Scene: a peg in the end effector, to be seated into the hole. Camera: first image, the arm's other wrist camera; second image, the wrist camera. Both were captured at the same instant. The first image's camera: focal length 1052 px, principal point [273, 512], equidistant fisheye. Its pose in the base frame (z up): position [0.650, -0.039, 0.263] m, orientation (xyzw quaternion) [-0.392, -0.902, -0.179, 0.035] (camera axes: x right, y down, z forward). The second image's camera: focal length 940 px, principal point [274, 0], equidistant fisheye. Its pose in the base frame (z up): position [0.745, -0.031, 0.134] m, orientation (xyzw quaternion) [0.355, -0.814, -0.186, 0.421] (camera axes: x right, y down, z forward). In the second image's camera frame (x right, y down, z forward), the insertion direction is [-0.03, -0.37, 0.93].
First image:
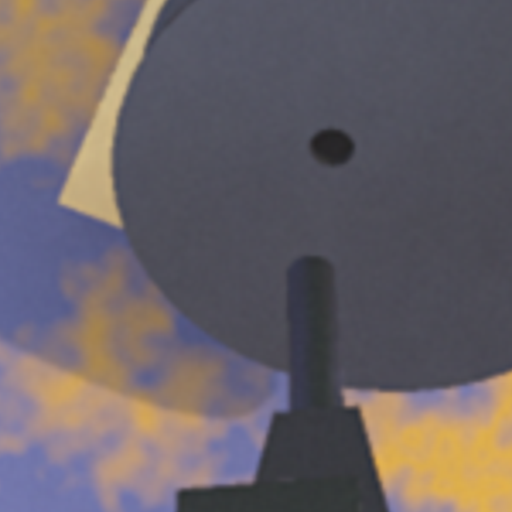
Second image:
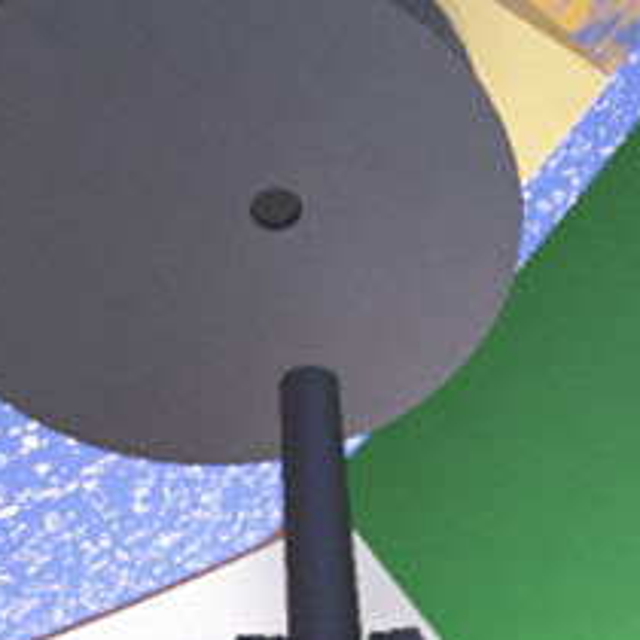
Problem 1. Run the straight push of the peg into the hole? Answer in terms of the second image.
Not yet. Tilt the peg's rear end 5.1 degrees toward the viewer, pivoting on its leading end. Move the peg 2.7 mm to the left and 0.8 mm away from the viewer. Then push it straight in.
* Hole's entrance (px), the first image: [331, 147]
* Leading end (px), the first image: [311, 274]
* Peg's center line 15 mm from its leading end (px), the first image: [314, 339]
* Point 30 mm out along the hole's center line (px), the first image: [323, 245]
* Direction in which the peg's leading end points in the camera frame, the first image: [0.00, -0.80, 0.60]
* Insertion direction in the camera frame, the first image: [0.09, -0.79, 0.60]
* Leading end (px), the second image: [308, 384]
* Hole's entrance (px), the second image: [276, 210]
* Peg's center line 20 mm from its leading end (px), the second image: [317, 517]
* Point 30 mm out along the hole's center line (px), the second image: [284, 334]
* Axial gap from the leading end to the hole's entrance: 40.7 mm
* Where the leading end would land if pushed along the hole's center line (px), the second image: [292, 204]
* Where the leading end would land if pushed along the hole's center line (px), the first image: [325, 136]
